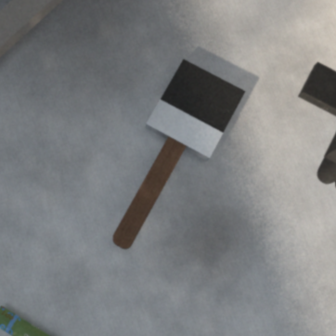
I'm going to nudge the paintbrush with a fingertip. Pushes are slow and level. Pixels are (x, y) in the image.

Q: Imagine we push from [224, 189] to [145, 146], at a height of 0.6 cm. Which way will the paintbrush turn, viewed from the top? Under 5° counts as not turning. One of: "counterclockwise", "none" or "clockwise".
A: clockwise
